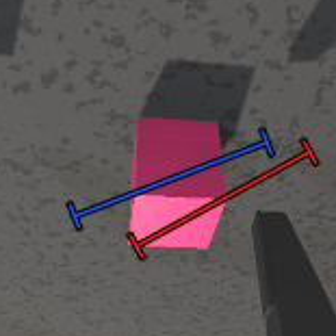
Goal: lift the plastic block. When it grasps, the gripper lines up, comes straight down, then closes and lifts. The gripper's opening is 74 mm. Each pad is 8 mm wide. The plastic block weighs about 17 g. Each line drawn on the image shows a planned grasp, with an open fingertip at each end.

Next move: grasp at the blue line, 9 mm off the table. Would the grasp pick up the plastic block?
Yes
